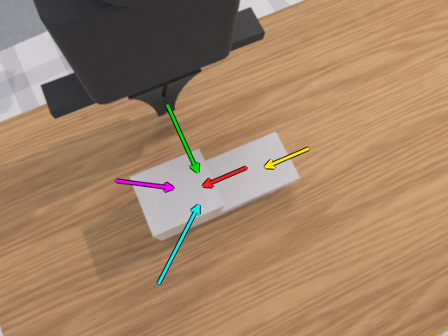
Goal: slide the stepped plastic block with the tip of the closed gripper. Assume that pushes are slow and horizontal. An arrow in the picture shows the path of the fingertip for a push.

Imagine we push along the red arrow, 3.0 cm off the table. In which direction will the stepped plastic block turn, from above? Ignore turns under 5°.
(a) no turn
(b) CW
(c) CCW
a

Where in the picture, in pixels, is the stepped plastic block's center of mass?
(203, 190)

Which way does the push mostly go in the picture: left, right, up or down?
left

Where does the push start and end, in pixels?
From (245, 167) to (204, 185)
